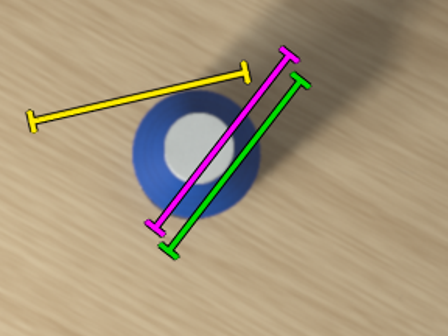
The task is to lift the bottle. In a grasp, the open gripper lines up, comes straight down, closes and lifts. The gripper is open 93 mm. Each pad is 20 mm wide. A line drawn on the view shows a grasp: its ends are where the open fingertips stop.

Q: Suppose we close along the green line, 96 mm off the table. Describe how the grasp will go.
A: It slips out of the fingers as they lift.
